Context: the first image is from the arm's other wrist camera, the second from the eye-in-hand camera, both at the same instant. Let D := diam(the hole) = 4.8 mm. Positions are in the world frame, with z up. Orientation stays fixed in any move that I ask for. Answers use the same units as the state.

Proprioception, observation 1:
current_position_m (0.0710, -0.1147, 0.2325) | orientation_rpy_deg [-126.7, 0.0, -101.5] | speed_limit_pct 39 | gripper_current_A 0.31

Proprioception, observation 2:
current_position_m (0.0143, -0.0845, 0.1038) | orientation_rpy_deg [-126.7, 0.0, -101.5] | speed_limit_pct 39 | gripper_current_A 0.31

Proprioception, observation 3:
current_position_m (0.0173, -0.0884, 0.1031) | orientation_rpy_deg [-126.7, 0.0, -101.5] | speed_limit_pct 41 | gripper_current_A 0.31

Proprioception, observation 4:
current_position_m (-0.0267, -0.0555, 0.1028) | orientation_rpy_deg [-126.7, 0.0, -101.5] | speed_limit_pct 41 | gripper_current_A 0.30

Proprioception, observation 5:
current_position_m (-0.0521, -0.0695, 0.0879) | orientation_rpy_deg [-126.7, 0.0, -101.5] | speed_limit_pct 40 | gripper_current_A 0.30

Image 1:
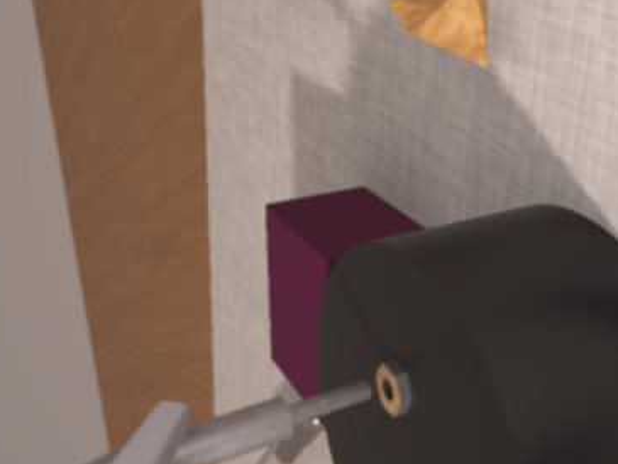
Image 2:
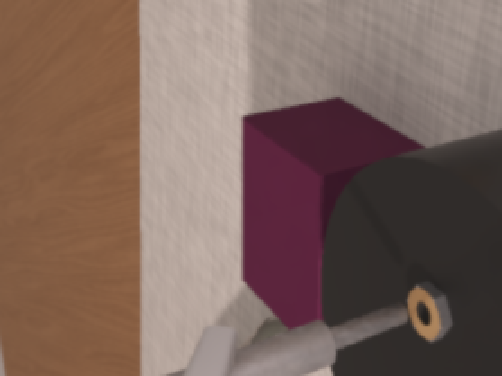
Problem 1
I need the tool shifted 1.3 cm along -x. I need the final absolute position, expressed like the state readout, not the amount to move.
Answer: (-0.0651, -0.0695, 0.0879)
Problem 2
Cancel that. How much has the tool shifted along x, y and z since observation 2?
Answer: (-0.0664, 0.0150, -0.0159)
